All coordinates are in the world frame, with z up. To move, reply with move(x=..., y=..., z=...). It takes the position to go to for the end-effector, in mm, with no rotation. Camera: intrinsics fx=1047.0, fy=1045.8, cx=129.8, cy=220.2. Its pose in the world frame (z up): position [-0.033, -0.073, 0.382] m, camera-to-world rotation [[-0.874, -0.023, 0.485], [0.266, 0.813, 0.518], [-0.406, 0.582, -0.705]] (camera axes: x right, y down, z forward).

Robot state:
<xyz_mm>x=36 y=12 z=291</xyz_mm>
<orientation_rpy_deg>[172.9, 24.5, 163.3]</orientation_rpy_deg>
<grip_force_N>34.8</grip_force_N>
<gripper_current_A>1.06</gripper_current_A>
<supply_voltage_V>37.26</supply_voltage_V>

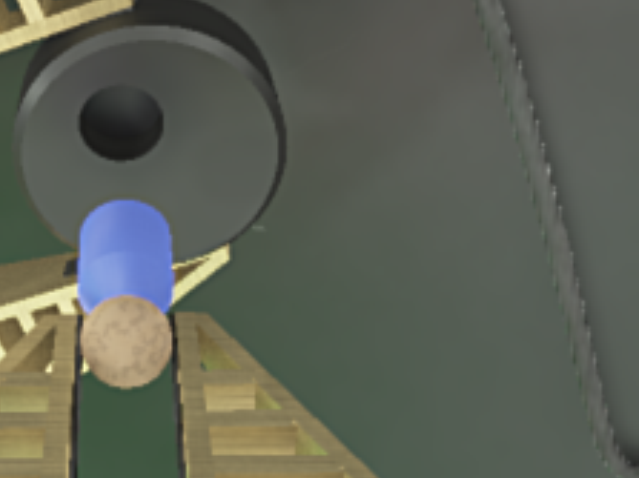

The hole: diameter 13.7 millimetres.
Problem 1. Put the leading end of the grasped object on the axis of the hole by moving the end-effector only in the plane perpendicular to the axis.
move(x=34, y=3, z=290)
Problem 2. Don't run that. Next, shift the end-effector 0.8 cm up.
move(x=36, y=12, z=299)
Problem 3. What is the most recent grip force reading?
34.8 N
